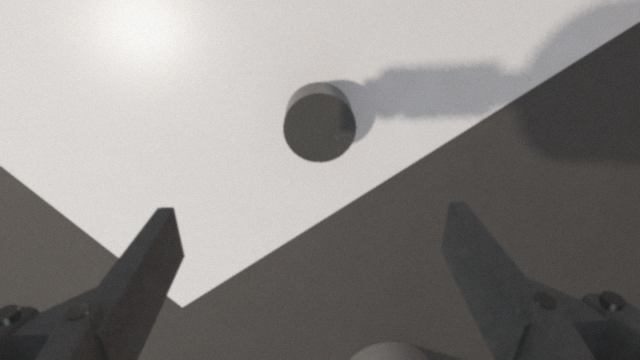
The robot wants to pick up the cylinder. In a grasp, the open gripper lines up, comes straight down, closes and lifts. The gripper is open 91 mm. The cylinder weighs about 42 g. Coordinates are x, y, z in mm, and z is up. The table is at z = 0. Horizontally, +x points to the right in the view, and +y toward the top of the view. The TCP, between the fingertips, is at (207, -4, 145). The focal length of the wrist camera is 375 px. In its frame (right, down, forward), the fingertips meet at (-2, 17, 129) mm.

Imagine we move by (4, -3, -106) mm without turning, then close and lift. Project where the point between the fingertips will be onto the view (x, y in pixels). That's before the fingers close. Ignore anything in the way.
(319, 131)

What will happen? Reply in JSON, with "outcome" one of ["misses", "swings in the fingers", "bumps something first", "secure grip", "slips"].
{"outcome": "misses"}

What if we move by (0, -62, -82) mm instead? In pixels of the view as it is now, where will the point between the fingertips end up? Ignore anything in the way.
(312, 235)

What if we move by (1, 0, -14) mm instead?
(316, 209)
